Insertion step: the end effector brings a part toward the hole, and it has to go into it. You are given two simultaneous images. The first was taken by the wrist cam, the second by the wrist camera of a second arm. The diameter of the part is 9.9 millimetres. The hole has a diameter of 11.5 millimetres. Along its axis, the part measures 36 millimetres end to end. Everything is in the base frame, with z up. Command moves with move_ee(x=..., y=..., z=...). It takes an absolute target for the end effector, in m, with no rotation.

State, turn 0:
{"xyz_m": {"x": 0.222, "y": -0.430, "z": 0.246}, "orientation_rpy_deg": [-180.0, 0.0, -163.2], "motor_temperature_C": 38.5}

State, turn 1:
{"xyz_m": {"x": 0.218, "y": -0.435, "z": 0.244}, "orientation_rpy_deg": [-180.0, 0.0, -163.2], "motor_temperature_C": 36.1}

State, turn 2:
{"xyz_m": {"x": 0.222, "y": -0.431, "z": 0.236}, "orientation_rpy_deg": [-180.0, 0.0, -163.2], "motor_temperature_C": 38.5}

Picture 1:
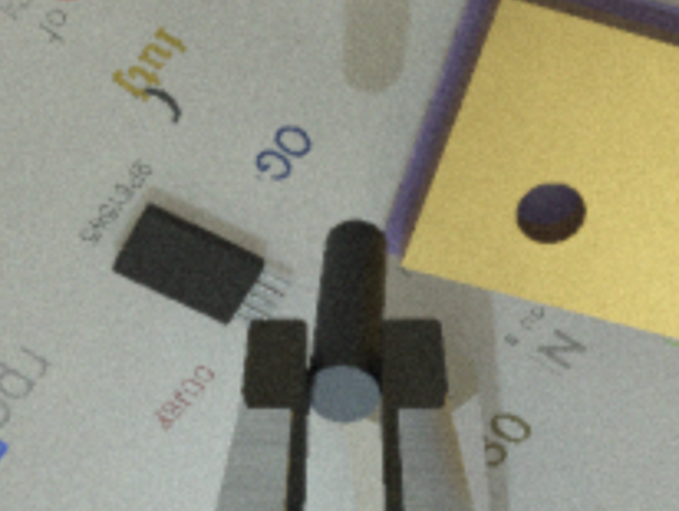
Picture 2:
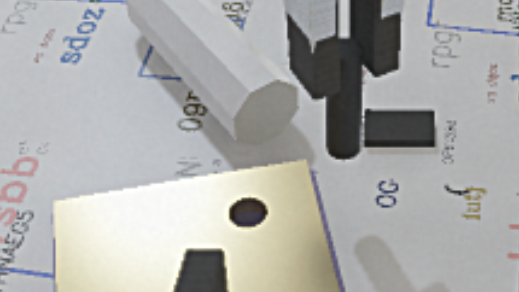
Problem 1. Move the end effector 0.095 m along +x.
move_ee(x=0.317, y=-0.431, z=0.236)
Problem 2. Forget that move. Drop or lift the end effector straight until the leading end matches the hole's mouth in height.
move_ee(x=0.222, y=-0.431, z=0.226)
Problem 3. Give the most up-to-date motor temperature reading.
38.5 C
